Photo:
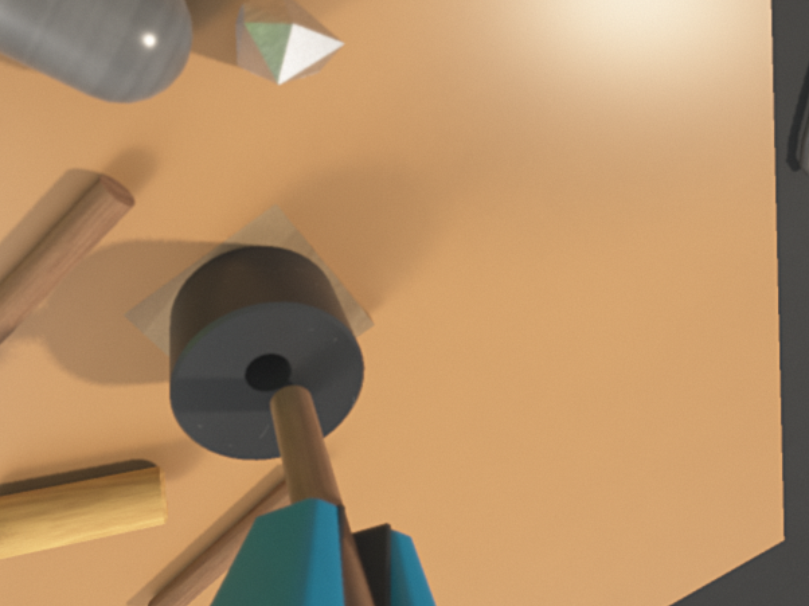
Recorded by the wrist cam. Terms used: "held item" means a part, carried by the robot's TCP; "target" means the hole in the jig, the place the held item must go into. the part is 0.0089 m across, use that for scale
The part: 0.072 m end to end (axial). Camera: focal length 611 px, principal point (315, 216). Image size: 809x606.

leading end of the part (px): (290, 402)
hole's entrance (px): (268, 372)
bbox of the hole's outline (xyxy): [244, 353, 291, 391]
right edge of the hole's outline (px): (291, 366)
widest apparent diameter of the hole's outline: 47 px
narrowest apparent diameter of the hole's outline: 37 px
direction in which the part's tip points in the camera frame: [-0.21, -0.41, 0.89]
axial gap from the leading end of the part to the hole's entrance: 2.5 mm
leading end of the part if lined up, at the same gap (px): (270, 380)
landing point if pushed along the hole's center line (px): (288, 394)
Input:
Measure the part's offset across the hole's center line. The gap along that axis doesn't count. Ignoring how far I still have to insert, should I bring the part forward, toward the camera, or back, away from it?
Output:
I should bring it forward.
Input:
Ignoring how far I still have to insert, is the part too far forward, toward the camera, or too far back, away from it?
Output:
It's too far back.
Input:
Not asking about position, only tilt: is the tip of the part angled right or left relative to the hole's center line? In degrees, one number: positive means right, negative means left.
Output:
0
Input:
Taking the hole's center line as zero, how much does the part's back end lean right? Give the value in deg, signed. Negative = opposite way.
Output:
0
